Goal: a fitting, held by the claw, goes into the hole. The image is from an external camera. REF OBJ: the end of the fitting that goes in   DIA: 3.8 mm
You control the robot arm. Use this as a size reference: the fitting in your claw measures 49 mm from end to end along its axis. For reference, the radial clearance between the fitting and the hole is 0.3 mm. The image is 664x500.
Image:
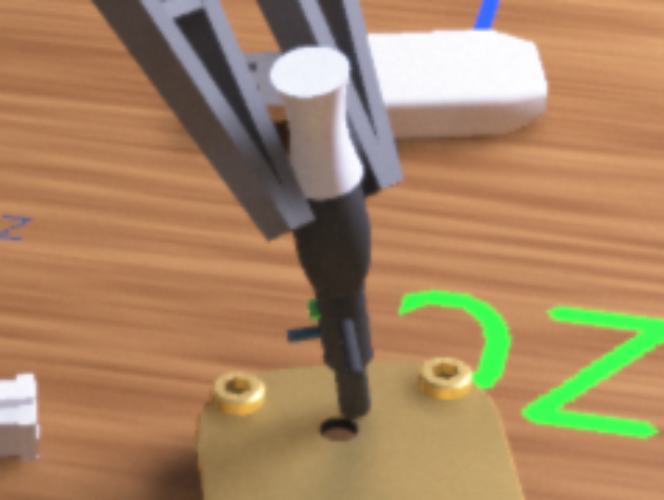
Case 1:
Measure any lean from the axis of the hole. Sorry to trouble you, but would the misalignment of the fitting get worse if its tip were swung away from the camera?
Yes
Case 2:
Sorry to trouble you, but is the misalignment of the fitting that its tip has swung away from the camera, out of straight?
Yes
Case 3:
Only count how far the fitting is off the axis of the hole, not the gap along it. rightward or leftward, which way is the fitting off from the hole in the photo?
rightward
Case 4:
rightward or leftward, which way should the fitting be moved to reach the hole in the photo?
leftward
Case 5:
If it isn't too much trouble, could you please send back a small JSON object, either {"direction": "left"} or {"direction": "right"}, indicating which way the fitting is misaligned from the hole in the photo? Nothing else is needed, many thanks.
{"direction": "right"}
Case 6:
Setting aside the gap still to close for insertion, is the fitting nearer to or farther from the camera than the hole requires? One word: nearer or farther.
farther
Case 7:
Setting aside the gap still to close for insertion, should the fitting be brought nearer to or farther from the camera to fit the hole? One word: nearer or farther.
nearer
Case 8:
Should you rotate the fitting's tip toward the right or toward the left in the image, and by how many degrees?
Toward the left, 6°
